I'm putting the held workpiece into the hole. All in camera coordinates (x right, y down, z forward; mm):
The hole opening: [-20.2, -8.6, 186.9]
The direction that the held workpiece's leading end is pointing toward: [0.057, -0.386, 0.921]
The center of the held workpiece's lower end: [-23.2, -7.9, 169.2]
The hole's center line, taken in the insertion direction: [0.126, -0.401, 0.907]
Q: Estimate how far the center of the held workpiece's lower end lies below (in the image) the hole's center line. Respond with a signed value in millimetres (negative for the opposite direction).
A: -7
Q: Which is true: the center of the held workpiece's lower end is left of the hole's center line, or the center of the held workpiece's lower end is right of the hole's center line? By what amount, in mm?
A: 1 mm left
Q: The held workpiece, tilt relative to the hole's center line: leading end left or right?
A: left
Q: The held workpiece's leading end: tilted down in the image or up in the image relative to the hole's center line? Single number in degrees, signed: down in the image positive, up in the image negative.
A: +1.1
